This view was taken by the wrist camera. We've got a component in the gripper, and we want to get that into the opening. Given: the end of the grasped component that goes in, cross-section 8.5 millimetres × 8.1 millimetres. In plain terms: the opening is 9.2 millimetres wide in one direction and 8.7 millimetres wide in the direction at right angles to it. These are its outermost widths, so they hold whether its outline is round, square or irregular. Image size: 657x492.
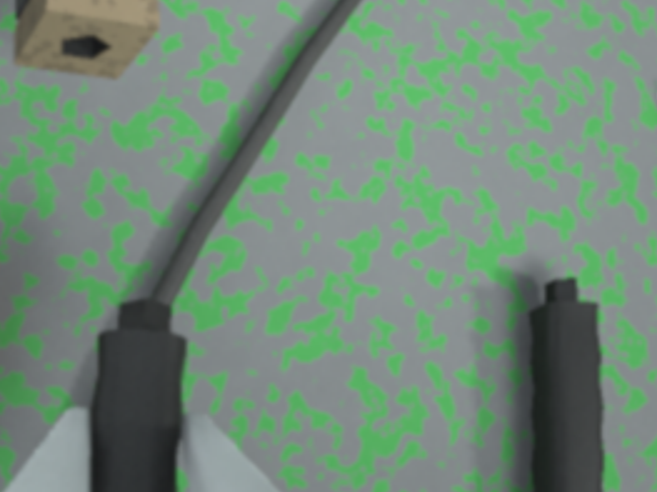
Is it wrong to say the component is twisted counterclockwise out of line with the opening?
No
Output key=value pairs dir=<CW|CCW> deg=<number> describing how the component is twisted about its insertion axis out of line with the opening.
dir=CCW deg=24
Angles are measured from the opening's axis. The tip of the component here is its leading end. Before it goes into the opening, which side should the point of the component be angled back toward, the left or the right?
It should be angled back toward the left.
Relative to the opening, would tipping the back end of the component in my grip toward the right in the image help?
Yes
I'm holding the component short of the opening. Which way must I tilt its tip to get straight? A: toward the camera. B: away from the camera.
A
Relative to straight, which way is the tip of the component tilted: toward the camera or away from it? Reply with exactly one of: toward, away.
away
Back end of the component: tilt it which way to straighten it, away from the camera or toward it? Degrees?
Away from the camera, 8°
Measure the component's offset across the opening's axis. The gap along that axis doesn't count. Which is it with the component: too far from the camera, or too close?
Too far from the camera, 9.4 mm.
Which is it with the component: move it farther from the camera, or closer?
Move it closer to the camera, 9.4 mm.
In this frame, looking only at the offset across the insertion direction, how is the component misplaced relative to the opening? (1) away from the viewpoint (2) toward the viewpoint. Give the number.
1
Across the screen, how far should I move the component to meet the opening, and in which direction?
8.8 mm to the left
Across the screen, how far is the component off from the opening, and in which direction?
8.8 mm to the right
